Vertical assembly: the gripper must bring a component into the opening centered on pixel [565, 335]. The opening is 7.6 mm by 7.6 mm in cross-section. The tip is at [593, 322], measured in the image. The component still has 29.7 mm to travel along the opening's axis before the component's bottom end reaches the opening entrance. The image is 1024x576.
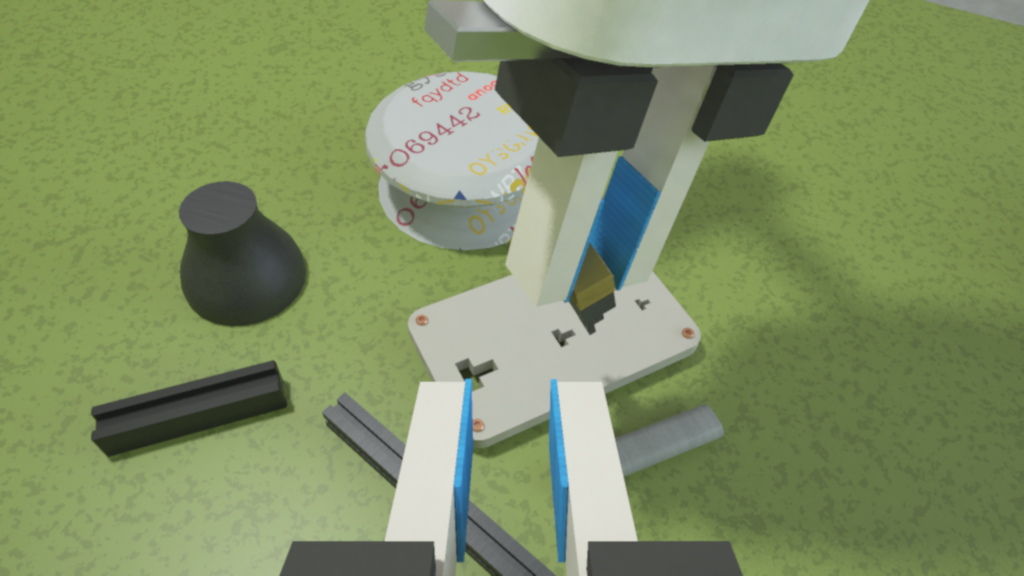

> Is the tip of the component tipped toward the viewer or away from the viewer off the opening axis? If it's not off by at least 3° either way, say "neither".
away

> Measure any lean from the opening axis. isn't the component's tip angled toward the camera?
no

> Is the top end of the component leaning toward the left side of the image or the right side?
Left side

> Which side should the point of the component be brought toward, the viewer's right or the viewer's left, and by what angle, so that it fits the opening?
The viewer's left, 9°

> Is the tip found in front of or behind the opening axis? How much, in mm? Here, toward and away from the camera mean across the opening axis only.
in front, 13.4 mm

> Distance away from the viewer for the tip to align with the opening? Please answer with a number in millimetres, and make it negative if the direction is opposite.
13.4

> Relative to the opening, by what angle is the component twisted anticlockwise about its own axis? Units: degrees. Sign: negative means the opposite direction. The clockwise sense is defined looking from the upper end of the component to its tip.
0

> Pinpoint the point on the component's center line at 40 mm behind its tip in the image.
[581, 271]

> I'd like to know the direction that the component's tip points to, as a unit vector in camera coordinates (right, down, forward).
[0.19, 0.38, 0.91]

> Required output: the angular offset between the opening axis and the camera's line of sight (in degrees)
35°

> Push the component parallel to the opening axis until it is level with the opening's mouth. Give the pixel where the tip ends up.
[581, 371]
